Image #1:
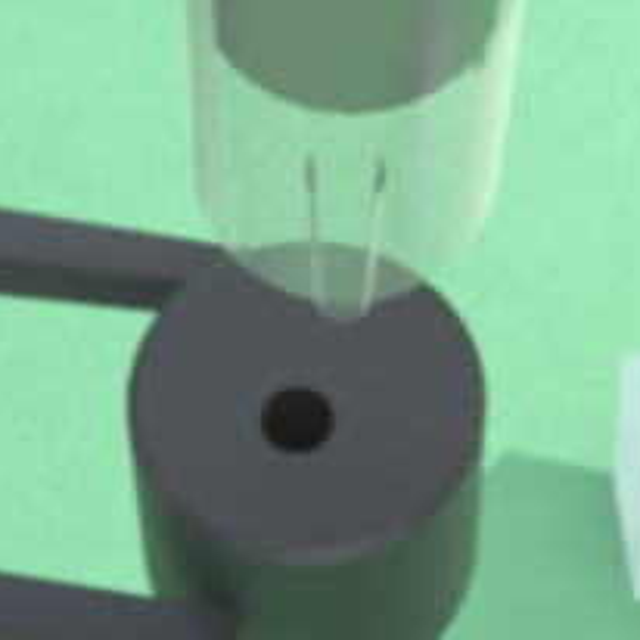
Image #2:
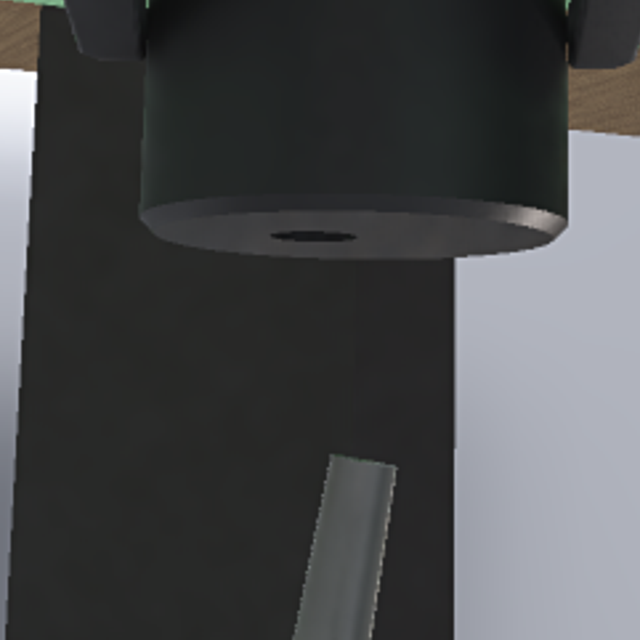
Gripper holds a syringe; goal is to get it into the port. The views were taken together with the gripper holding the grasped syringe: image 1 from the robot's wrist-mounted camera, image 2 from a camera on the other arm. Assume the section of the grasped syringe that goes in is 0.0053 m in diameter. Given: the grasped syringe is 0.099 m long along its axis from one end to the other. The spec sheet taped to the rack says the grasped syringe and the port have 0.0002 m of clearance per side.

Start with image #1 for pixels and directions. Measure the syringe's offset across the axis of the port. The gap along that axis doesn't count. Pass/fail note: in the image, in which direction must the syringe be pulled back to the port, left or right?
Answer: Left
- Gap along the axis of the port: 0.0138 m
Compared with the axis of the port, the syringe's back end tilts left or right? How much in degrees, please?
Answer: 1 degree right
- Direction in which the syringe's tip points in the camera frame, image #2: [0.18, -0.96, 0.21]
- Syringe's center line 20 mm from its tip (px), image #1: (345, 182)
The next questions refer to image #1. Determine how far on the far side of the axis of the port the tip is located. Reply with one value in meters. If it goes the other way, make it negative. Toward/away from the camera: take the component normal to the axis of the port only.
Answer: 0.0024
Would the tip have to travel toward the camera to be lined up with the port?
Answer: Yes
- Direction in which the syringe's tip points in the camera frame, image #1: [-0.02, 0.54, 0.84]
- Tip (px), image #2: (363, 460)
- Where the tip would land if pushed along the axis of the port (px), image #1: (343, 389)
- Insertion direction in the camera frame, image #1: [0.00, 0.68, 0.73]
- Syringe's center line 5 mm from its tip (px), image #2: (349, 541)
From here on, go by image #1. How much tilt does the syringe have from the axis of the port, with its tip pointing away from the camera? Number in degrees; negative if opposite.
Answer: 10
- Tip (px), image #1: (342, 293)
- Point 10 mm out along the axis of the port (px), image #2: (310, 396)
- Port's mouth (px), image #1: (297, 419)
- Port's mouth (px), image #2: (313, 236)
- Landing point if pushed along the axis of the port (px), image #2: (367, 242)
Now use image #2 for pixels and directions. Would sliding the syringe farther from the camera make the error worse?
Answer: Yes
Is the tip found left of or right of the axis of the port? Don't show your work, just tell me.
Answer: Right
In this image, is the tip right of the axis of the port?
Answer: Yes
